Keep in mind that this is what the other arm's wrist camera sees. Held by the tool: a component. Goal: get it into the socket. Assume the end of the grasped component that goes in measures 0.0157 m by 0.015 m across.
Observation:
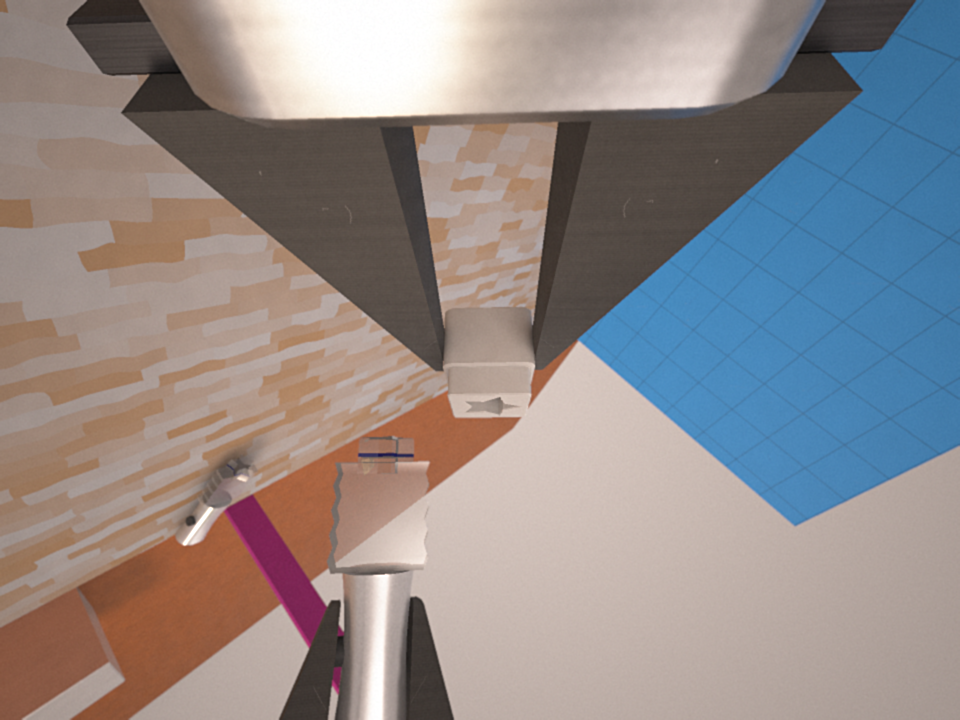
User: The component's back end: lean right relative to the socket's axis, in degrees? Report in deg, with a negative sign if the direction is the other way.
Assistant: 1

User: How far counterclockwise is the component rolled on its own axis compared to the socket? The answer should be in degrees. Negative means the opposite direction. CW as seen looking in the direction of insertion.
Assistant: -9

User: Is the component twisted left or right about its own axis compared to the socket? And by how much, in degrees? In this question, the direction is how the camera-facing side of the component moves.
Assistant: Right, 9°

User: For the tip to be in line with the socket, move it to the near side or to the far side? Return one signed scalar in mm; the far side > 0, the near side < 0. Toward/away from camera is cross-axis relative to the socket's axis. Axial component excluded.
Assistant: -9

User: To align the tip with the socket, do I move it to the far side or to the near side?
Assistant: Near side

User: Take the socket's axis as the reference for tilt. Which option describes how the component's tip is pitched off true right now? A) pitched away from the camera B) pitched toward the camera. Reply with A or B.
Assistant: B

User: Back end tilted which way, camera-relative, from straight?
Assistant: Away from the camera.
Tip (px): (385, 438)
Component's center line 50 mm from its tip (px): (375, 634)
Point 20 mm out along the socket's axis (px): (490, 479)
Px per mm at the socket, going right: 3.5
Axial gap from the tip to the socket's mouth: 7 mm
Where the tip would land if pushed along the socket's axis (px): (387, 413)
